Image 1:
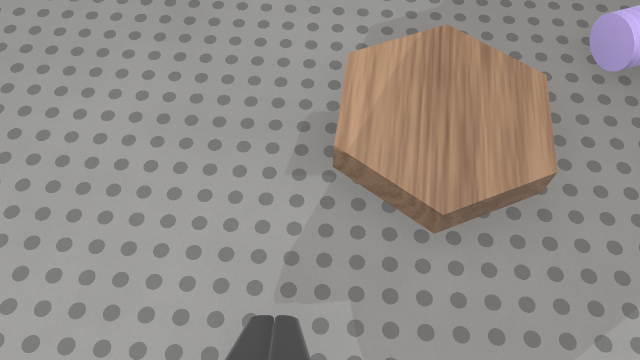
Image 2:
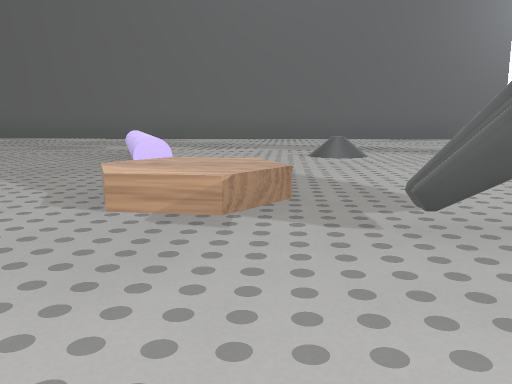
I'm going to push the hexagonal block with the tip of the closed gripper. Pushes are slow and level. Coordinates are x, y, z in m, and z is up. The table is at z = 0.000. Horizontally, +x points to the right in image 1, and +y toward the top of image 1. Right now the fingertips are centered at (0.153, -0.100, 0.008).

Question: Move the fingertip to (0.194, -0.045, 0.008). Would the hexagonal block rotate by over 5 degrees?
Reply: No
